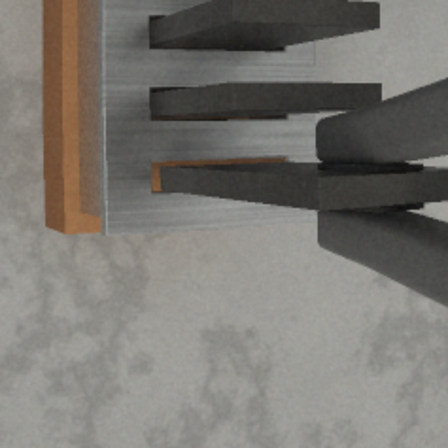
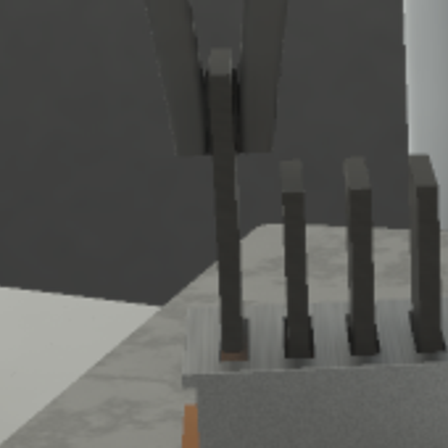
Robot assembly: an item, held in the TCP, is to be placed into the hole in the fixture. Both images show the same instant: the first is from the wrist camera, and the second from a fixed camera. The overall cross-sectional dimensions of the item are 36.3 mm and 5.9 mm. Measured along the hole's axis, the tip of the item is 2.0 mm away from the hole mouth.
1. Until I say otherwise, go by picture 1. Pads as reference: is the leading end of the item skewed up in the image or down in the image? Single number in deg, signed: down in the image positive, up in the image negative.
0
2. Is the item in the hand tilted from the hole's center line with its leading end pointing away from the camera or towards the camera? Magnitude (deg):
0°
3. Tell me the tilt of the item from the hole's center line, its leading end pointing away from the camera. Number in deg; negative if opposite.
0
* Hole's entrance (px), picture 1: (222,174)
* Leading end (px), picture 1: (226,175)
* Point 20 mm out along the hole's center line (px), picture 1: (257,177)
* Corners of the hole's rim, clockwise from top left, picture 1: (152,161), (287,157), (287,185), (153,192)
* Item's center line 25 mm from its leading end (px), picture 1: (271,179)
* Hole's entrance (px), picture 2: (234,338)
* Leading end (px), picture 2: (233,332)
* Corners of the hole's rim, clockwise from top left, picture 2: (221,319), (247,317), (248,360), (220,361)
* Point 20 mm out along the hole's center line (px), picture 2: (231,271)
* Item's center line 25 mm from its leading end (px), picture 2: (229,247)
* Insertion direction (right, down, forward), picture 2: [0.05, 0.96, 0.29]
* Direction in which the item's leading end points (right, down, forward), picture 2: [0.05, 0.96, 0.29]
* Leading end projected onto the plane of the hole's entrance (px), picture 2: (233,339)
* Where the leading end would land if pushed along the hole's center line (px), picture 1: (223,175)
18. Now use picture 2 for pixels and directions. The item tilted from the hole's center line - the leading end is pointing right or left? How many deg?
0°
